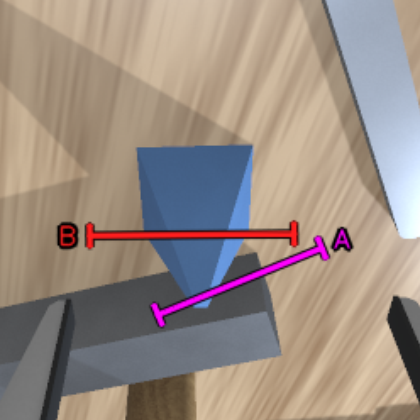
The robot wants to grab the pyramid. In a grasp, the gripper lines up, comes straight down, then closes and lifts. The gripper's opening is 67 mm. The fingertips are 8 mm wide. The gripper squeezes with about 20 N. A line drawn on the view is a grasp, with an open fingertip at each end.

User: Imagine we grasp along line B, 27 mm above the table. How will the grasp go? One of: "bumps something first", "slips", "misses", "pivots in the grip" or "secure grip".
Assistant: secure grip
